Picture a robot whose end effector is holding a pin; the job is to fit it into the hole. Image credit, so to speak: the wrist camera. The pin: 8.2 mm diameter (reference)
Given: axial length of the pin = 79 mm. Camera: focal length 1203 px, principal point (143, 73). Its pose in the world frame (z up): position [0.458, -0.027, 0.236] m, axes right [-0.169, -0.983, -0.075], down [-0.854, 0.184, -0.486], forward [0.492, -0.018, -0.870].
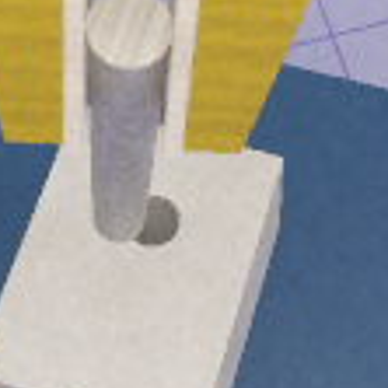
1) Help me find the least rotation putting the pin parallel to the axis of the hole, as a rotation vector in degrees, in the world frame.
[-4, 10, 0]
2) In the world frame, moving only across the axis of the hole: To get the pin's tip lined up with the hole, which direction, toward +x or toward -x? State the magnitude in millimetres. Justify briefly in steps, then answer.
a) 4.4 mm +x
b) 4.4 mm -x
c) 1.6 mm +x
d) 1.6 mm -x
Move to the right ≈ 5.2 mm, along [0.03, -1.00, 0.00]
Move further from the camera ≈ 4.2 mm, along [1.00, 0.03, 0.00]
x: 5.2 × 0.03 + 4.2 × 1.0 = 4.4 mm
Answer: a
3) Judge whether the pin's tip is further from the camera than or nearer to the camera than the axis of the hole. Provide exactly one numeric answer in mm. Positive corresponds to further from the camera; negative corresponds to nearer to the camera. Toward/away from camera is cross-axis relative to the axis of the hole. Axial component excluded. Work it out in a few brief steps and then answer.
Tip at (118, 217), hole at (152, 220)
Gap along the axis ≈ 14.5 mm
Pushed straight in, it lands at (127, 250)
Its miss has a component of 23.5 px nearer to the camera
Scale that way ≈ 5.6 px/mm
Offset = 23.5 / 5.6 = 4.2 mm
Answer: -4.2
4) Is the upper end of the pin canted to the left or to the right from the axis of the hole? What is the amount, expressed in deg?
Right, 4°
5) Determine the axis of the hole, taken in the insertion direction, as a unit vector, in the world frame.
[0.00, 0.00, -1.00]
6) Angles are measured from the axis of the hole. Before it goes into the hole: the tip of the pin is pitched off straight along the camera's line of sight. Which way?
Away from the lens
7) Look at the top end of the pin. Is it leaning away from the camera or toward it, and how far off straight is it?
Toward the camera, 10 degrees
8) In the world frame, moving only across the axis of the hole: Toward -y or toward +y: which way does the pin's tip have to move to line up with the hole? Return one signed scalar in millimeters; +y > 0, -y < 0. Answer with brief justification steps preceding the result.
Move to the right ≈ 5.2 mm, along [0.03, -1.00, 0.00]
Move further from the camera ≈ 4.2 mm, along [1.00, 0.03, 0.00]
y: 5.2 × -1.0 + 4.2 × 0.03 = -5.1 mm
Answer: -5.1
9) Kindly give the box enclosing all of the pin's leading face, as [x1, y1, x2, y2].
[92, 191, 145, 242]
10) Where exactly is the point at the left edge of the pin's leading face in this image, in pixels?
(93, 222)
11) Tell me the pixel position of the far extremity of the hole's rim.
(147, 196)
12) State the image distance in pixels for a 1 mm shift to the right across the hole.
6.0
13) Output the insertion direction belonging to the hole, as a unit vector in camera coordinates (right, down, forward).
[0.08, 0.49, 0.87]
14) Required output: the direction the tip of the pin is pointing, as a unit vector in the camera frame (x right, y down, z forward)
[-0.03, 0.34, 0.94]
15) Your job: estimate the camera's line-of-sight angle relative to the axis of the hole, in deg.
23°
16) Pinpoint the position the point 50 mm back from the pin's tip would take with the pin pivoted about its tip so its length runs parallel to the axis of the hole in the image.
(79, 56)
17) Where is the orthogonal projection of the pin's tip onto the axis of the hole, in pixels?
(146, 185)
